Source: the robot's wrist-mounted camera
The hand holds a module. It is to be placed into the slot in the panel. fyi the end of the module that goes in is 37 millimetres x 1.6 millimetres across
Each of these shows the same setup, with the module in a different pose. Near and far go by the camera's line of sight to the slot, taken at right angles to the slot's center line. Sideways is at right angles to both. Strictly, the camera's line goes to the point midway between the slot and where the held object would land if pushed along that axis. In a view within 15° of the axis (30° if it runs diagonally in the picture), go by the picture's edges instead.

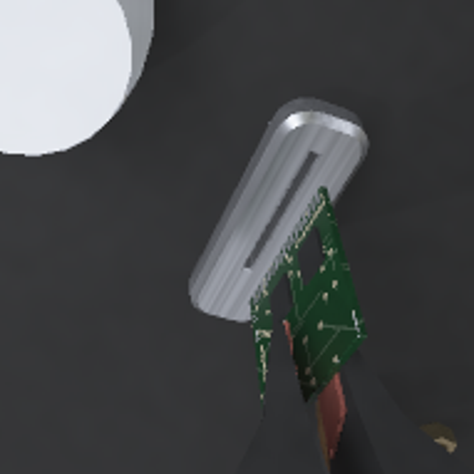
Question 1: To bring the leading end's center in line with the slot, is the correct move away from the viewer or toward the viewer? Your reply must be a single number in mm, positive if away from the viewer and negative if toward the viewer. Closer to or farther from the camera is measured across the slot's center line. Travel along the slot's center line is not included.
-0.2
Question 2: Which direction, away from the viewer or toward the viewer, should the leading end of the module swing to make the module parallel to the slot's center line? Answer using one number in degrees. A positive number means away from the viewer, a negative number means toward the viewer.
-0.2
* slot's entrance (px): (278, 215)
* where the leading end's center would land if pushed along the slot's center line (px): (279, 216)
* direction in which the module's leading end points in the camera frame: [0.00, -0.70, 0.72]

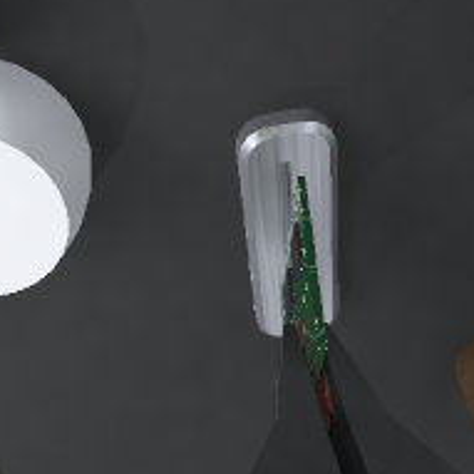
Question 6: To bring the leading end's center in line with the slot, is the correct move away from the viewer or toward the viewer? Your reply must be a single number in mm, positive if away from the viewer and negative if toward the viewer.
6.0
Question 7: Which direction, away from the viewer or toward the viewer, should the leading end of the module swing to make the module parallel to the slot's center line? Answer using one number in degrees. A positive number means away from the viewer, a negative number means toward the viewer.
7.3
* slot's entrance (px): (289, 229)
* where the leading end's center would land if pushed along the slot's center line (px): (284, 210)
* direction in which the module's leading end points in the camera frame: [0.04, -0.78, 0.63]

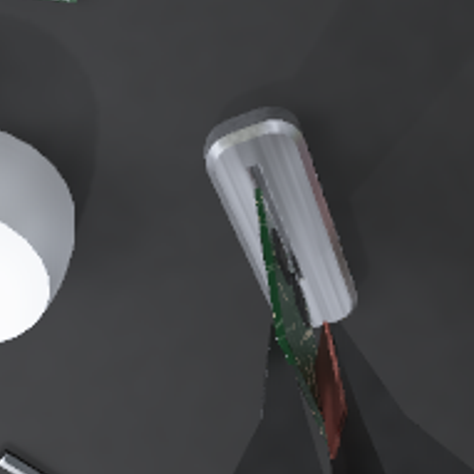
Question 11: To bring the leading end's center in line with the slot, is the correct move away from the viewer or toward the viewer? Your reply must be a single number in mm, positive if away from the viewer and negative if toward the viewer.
0.1
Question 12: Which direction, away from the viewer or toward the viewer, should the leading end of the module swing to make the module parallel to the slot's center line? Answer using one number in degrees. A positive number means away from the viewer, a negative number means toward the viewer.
0.1
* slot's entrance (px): (278, 227)
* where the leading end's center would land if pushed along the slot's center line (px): (278, 227)
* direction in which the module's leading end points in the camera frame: [0.00, -0.70, 0.72]

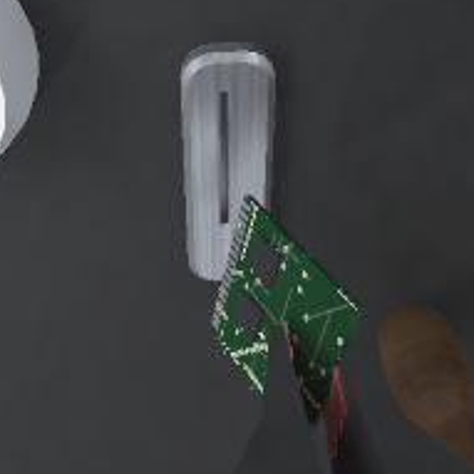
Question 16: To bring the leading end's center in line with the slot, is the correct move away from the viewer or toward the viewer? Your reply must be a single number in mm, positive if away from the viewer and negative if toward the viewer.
-11.8
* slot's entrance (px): (224, 163)
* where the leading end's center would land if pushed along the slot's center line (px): (222, 203)
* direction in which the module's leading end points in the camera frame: [-0.36, -0.56, 0.75]

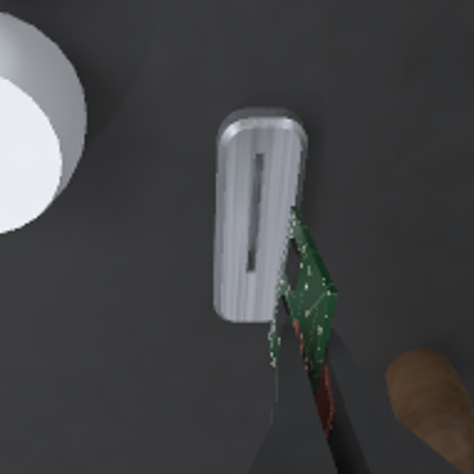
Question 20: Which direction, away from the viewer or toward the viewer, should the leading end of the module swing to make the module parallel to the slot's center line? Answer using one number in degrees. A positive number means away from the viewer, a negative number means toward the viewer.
-11.2
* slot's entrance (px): (255, 216)
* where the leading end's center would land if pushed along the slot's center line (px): (269, 216)
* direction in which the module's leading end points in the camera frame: [0.00, -0.46, 0.89]

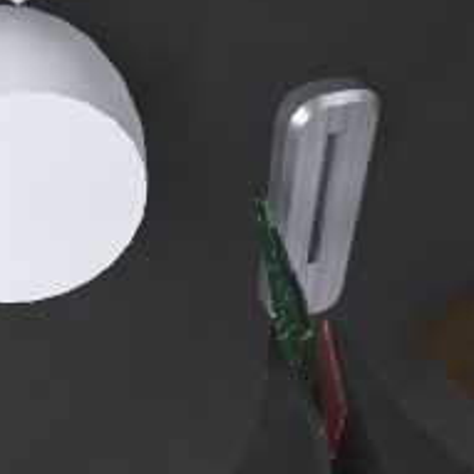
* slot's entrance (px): (321, 204)
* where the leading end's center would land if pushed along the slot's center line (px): (273, 234)
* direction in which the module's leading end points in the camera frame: [0.00, -0.70, 0.72]

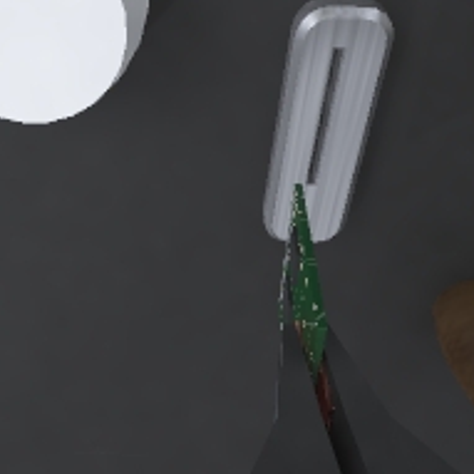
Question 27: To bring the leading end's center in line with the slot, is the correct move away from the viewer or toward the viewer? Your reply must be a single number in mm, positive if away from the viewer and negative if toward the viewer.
-12.8
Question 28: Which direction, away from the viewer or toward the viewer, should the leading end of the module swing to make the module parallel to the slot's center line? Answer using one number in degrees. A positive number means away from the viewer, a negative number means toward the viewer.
-0.8
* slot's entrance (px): (323, 122)
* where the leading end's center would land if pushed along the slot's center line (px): (277, 178)
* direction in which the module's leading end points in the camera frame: [0.04, -0.69, 0.72]

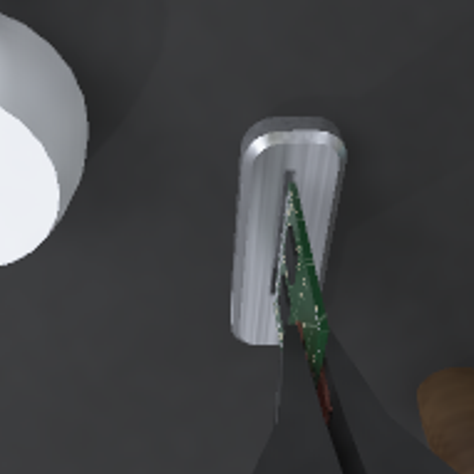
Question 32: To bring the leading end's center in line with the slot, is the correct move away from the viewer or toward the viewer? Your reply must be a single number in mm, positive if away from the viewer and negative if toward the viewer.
0.0
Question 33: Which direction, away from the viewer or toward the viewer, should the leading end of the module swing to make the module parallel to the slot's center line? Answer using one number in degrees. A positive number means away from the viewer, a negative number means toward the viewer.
0.0
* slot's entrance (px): (282, 238)
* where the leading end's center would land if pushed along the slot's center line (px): (282, 238)
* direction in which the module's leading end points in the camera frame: [0.00, -0.70, 0.72]
